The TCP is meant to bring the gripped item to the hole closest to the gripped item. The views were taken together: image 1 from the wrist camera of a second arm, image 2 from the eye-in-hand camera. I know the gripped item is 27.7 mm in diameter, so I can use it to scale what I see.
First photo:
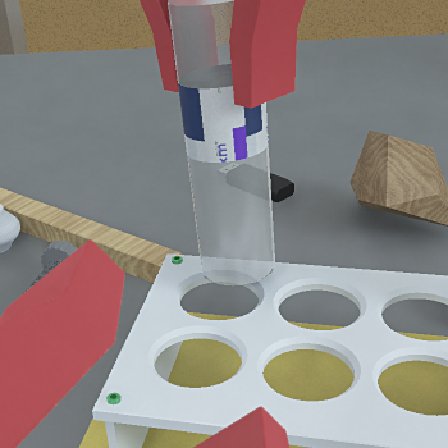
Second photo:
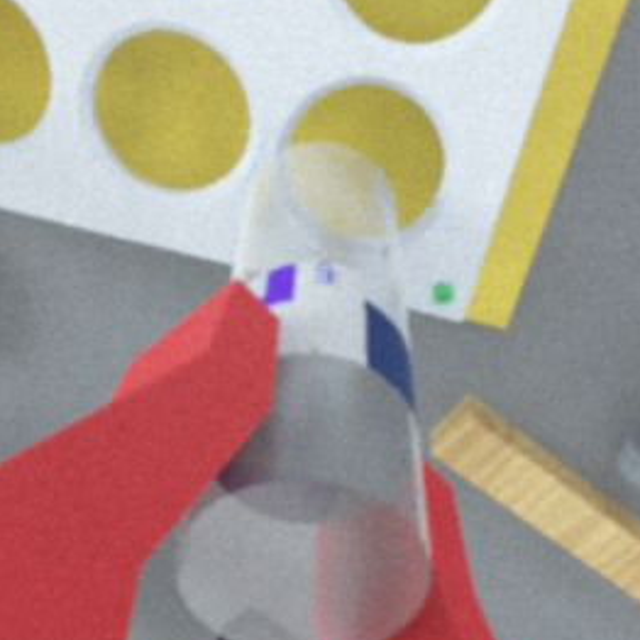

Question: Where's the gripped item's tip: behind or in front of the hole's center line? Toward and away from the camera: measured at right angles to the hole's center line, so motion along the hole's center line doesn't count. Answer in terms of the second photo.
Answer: behind

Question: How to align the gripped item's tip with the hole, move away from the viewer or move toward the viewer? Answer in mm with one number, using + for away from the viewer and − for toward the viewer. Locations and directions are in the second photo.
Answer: -7.9

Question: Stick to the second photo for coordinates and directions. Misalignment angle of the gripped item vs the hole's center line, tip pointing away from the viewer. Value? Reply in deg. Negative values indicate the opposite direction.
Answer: -3

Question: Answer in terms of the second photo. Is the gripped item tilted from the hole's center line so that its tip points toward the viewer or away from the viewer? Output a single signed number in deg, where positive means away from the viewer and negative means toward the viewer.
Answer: -3

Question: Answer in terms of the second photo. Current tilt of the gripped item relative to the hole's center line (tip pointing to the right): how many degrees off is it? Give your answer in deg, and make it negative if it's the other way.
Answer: -5

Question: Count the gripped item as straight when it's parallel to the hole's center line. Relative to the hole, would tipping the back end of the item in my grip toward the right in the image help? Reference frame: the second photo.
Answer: No

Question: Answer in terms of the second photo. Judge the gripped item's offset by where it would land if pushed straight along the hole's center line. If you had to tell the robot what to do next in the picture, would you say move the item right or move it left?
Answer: I'd say move it right.
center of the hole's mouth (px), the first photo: [219, 293]
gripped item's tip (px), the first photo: [238, 269]
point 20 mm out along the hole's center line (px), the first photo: [217, 246]
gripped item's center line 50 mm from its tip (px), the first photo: [226, 136]
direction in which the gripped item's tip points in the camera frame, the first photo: [0.12, 0.80, 0.59]
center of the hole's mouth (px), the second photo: [364, 169]
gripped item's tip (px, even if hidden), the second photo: [321, 212]
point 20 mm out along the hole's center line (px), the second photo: [358, 206]
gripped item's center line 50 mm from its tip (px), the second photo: [314, 360]
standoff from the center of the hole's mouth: 6.4 mm
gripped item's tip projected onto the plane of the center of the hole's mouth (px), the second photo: [324, 201]
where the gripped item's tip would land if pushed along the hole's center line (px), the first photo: [238, 283]
